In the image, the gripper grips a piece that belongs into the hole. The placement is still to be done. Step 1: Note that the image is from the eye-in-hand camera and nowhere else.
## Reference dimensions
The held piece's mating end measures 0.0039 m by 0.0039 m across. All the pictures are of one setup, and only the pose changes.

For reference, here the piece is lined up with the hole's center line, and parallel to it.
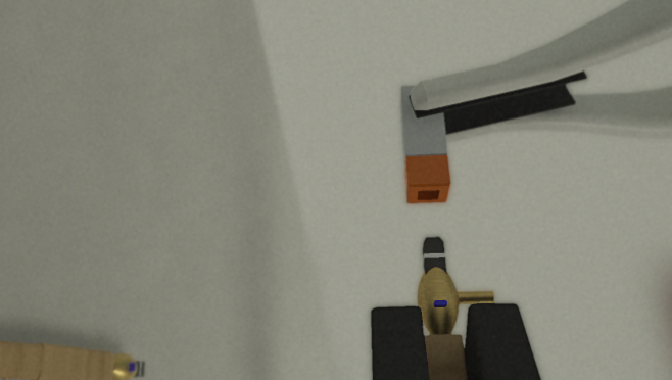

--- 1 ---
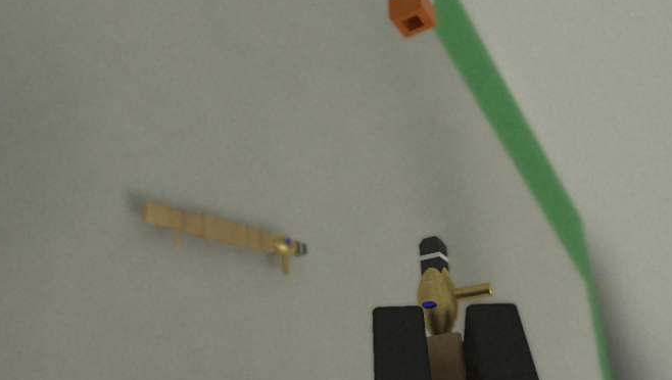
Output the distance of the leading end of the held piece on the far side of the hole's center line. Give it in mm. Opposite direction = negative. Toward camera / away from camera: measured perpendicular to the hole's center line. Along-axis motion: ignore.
0.1
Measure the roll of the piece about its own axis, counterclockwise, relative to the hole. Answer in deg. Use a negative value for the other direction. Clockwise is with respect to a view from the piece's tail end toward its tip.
0
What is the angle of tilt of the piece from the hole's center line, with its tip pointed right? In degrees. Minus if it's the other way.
0

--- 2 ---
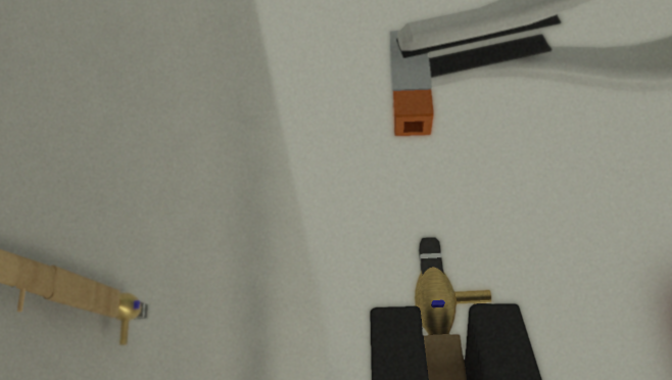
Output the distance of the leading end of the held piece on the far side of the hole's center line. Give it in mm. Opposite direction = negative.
-0.7
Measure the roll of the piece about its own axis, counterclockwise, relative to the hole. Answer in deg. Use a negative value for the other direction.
0
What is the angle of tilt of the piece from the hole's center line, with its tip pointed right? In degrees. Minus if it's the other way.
-1

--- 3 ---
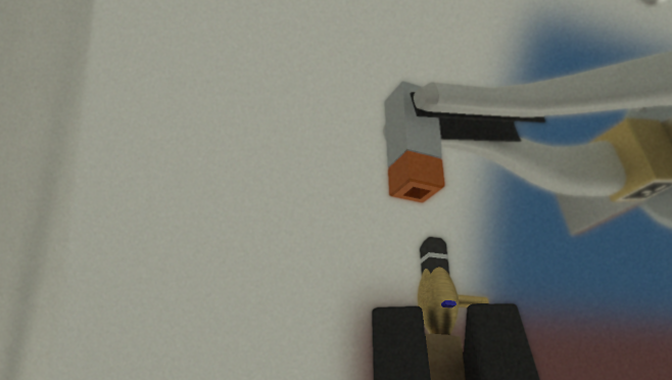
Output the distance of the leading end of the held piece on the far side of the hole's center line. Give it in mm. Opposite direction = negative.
-0.7
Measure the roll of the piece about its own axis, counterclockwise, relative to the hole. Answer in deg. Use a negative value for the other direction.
7
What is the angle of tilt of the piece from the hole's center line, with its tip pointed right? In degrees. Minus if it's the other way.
0
